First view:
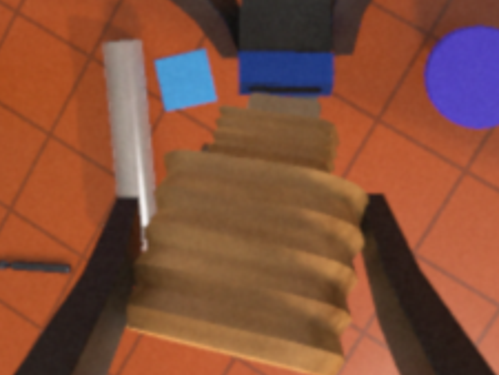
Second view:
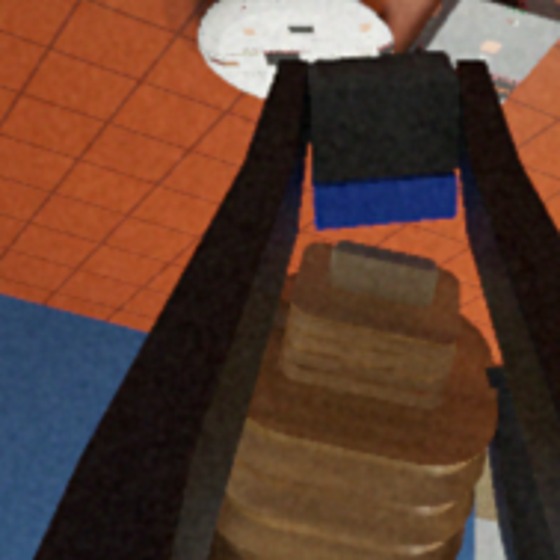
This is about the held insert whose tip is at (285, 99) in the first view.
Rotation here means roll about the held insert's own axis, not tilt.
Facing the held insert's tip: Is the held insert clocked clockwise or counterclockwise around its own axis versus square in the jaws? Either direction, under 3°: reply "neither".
Clockwise
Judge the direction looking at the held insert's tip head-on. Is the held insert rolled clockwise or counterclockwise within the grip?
Clockwise
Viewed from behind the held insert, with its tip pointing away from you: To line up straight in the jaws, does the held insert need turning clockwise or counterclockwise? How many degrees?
12° clockwise
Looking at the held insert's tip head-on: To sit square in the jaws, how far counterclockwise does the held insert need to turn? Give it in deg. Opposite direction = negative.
12
